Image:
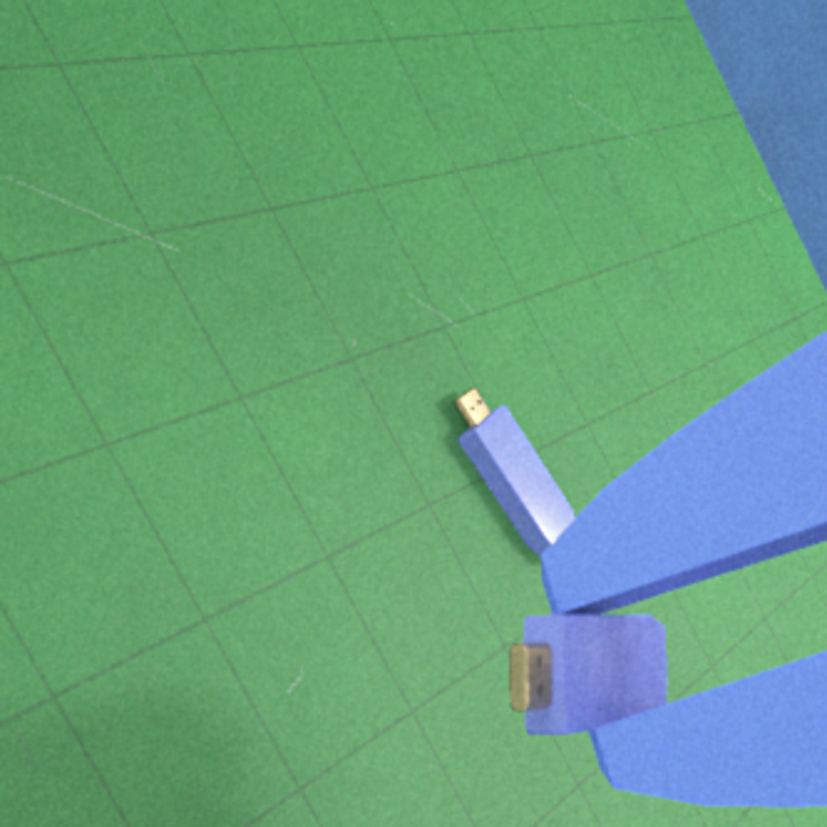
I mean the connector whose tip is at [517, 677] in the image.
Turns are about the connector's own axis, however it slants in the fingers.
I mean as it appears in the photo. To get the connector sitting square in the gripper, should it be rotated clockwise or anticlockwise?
anticlockwise
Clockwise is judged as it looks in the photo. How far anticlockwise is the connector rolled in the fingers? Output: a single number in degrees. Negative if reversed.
-18
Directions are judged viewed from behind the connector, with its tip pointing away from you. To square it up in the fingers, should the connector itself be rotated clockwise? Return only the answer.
yes
